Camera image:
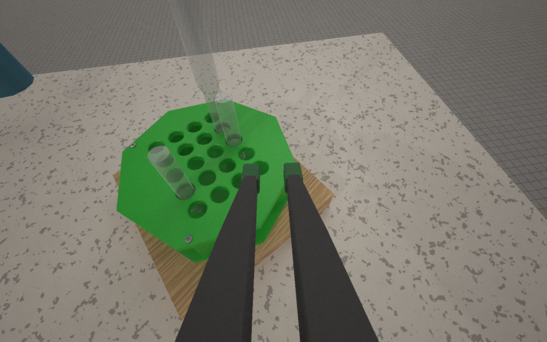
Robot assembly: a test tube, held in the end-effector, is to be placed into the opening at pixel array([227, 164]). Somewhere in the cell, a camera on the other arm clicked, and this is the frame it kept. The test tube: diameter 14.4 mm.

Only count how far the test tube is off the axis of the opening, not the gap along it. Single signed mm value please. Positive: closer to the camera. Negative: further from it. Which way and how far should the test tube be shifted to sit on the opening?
7.6

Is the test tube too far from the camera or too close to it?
Too far from the camera, by 7.6 mm.

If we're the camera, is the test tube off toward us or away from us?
away from us

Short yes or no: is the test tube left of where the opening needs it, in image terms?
No

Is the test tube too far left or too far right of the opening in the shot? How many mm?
Right, 4.6 mm

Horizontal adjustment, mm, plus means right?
-4.6 mm
